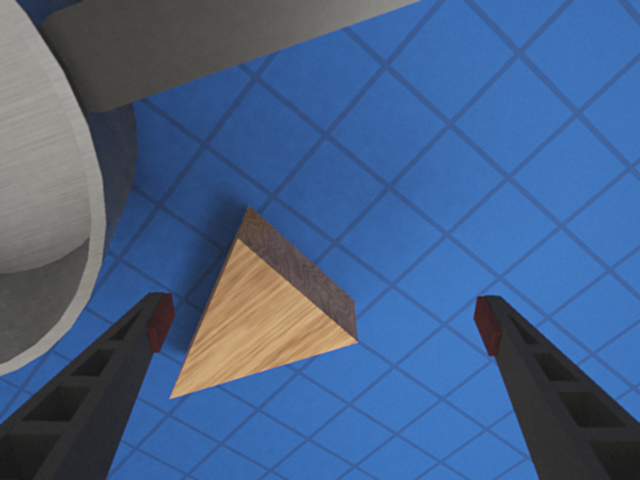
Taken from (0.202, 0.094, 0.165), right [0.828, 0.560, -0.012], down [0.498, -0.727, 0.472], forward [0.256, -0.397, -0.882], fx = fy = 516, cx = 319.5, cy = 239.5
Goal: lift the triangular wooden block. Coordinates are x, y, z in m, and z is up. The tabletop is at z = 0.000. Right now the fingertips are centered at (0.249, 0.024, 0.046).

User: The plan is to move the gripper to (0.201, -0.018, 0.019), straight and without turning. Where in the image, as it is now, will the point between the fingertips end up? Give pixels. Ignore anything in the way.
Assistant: (134, 276)

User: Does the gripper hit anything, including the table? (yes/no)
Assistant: yes

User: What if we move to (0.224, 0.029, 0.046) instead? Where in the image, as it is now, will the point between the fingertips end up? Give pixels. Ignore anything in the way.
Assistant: (255, 249)

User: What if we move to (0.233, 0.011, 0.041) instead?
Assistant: (251, 300)

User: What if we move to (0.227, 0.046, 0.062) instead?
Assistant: (297, 237)

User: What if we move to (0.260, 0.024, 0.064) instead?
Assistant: (358, 365)

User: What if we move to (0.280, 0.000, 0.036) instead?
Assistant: (362, 380)

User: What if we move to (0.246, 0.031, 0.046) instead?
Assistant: (328, 282)

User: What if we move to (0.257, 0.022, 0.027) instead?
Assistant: (340, 285)
